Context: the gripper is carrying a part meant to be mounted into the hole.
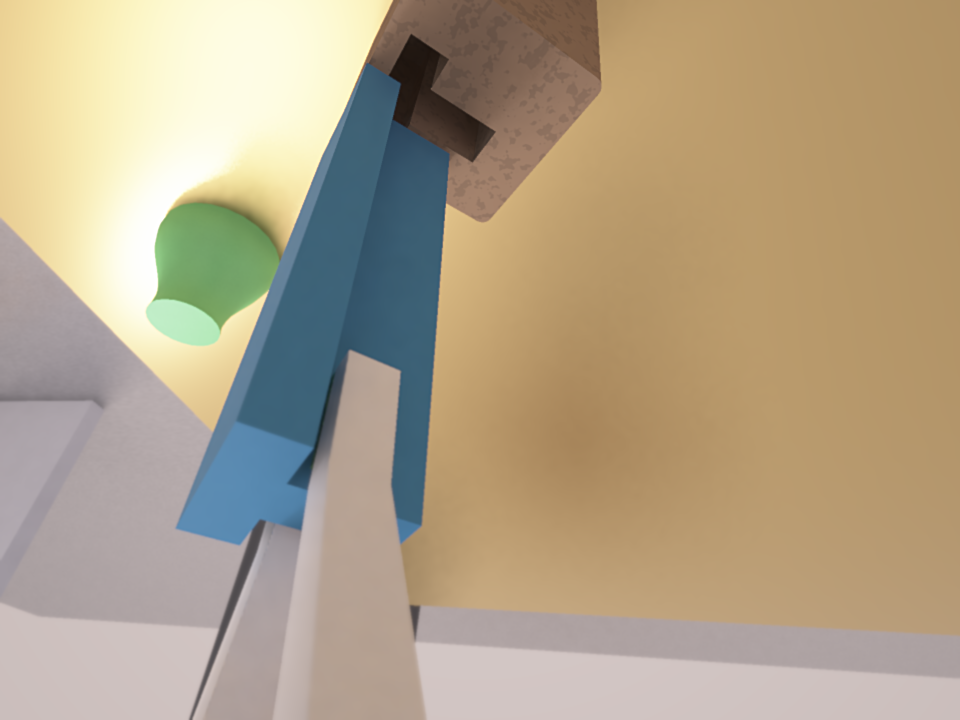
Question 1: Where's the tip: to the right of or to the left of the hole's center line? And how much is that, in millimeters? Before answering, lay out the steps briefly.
Tip at (393, 141), hole at (435, 117)
Gap along the axis ≈ 3.0 mm
Pushed straight in, it lands at (394, 136)
Its miss has a component of 34.3 px left
Scale that way ≈ 3.08 px/mm
Offset = 34.3 / 3.08 = 11.1 mm
Answer: 11.1 mm left
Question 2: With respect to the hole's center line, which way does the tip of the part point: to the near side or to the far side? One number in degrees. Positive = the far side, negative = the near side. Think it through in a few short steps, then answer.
If it were straight, the part would be seen about 35° from end-on
It's seen about 26° from end-on
Its tail end leans 35 - 26 = 9° to the near side, so its tip points to the far side
Answer: 9
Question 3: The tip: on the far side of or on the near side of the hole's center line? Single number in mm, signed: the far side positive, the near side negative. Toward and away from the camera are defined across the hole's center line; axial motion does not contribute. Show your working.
Tip at (393, 141), hole at (435, 117)
Gap along the axis ≈ 3.0 mm
Pushed straight in, it lands at (394, 136)
Its miss has a component of 32.0 px to the far side
Scale that way ≈ 2.64 px/mm
Offset = 32.0 / 2.64 = 12.1 mm
Answer: 12.1
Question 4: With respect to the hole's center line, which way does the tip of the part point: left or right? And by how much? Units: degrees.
3° left
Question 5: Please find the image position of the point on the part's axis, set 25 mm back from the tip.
(384, 178)
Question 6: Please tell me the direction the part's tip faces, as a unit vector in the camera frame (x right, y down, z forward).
[0.00, -0.71, 0.70]
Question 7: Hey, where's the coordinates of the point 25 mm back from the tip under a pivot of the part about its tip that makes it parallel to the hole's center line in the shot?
(378, 187)
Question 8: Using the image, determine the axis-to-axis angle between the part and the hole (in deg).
9
